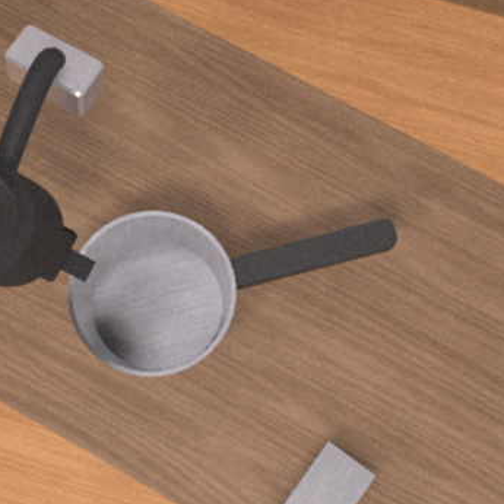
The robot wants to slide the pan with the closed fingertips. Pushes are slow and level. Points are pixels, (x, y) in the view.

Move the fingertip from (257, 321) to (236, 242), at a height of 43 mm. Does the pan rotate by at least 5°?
Yes
